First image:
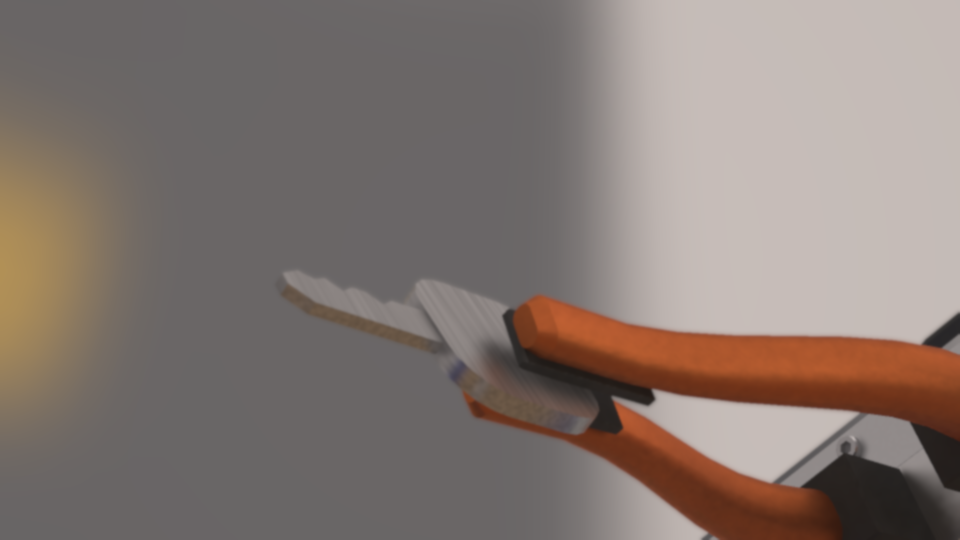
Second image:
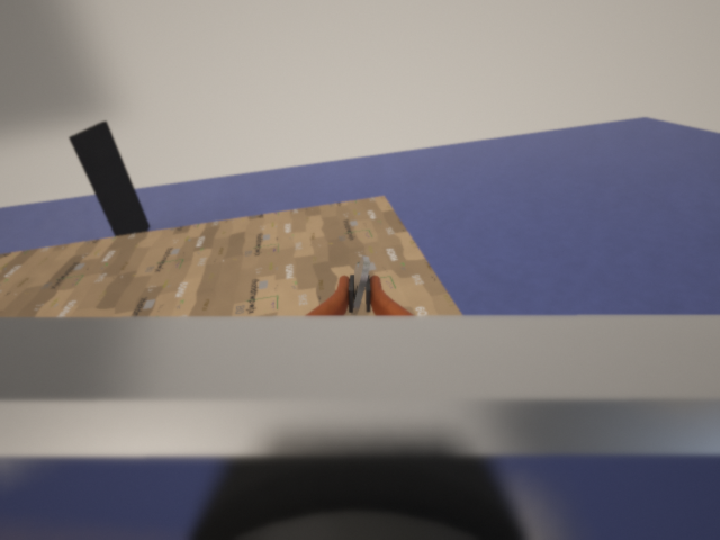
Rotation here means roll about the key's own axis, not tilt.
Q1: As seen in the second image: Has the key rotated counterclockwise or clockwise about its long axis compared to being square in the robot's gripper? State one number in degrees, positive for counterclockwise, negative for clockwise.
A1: -15
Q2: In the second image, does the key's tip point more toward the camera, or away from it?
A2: Away
